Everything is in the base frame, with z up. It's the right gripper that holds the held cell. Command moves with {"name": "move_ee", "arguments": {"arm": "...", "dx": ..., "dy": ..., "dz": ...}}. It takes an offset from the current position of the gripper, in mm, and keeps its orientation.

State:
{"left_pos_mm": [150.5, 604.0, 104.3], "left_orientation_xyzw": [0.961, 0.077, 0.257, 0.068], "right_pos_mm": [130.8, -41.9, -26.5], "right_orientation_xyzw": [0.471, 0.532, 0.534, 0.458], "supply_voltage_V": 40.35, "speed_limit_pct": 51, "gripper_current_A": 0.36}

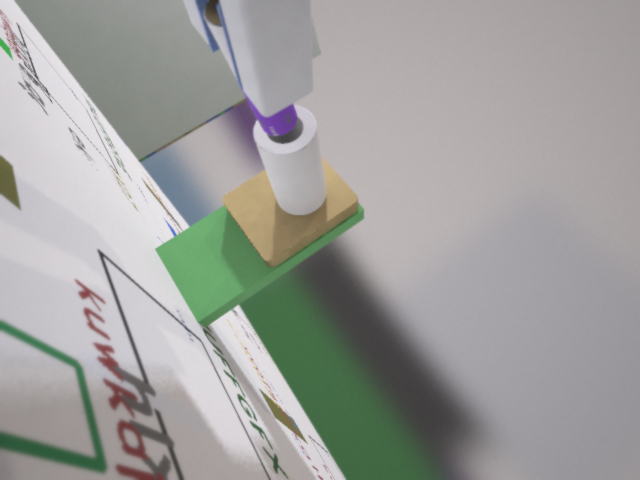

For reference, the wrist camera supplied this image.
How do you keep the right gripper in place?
{"name": "move_ee", "arguments": {"arm": "right", "dx": 0.0, "dy": 0.0, "dz": 0.0}}
